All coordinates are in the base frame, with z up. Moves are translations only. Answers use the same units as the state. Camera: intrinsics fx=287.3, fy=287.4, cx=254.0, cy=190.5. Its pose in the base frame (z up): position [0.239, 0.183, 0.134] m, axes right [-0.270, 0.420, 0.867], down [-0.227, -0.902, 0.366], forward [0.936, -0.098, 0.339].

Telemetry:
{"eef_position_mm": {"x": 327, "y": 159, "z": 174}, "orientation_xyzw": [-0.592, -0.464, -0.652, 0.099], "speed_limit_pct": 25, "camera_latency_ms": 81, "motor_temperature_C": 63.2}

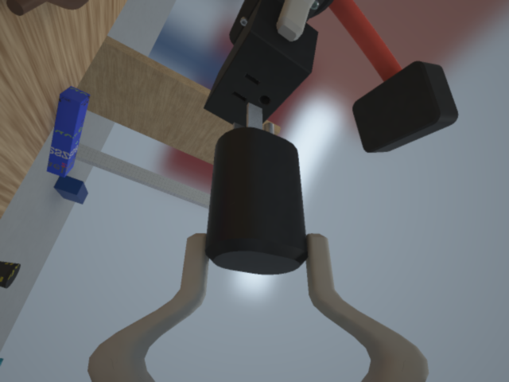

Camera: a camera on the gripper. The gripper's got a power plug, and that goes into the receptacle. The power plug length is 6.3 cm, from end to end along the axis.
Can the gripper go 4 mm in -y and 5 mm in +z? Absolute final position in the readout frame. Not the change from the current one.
{"x": 327, "y": 155, "z": 179}
